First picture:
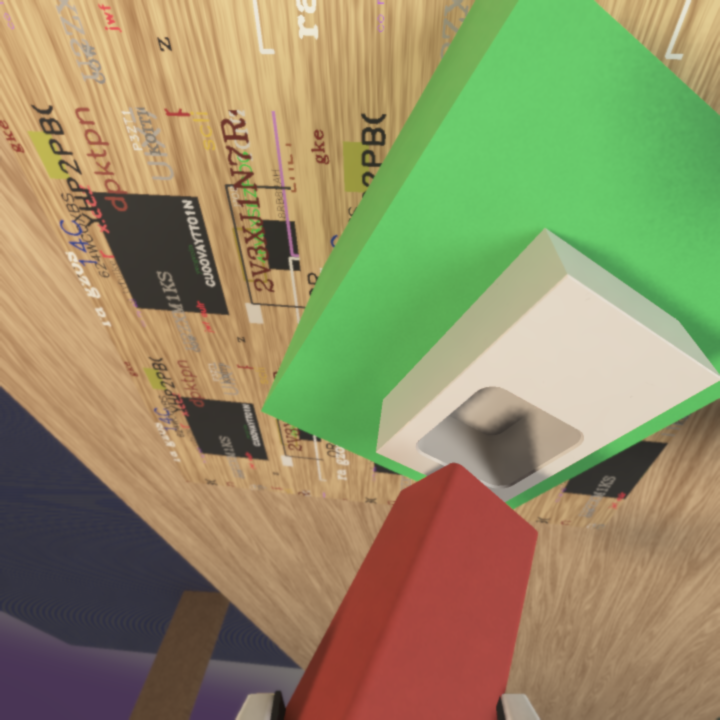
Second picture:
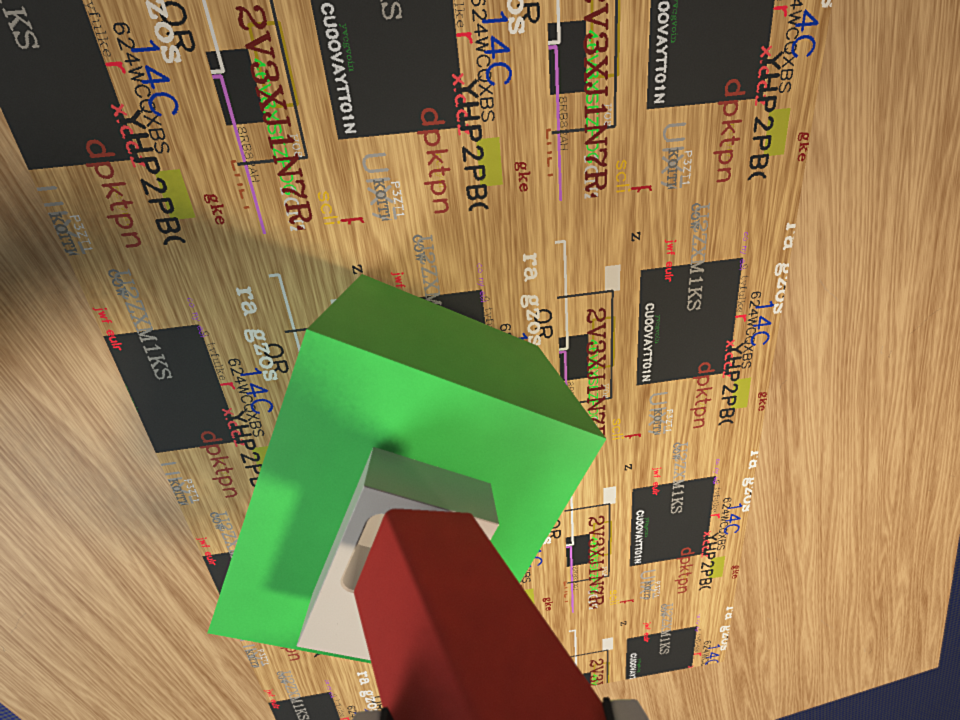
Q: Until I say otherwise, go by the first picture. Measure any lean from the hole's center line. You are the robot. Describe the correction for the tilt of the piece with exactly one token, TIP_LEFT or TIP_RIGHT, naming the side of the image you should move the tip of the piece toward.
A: TIP_LEFT
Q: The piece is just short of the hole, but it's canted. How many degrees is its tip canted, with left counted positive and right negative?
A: -19.5°
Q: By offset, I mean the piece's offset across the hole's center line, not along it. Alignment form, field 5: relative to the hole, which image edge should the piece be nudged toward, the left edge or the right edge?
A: Right edge
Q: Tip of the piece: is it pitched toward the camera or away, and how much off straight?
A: Away, 7.3°
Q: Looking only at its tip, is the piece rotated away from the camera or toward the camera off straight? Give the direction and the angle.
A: Away from the camera, 7.3°
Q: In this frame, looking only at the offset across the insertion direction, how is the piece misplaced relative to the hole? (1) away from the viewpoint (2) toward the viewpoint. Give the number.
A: 1
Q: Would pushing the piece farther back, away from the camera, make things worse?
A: Yes
